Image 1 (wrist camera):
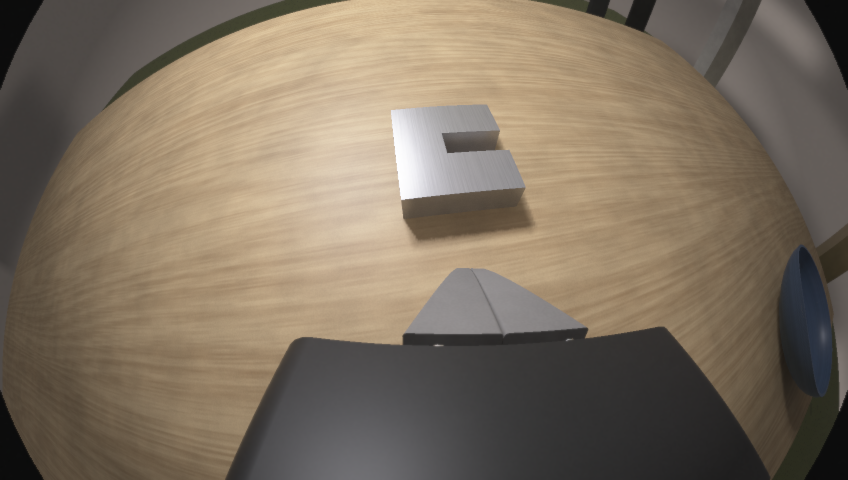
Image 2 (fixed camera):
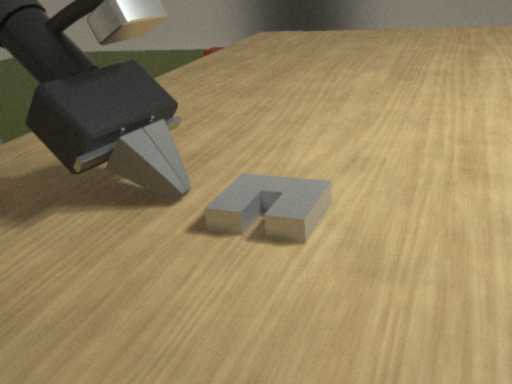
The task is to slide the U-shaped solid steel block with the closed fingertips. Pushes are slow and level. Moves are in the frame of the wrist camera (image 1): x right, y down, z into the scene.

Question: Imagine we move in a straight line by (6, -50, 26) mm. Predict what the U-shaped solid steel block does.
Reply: It slides, and turns counterclockwise by about 5° (seen from above).
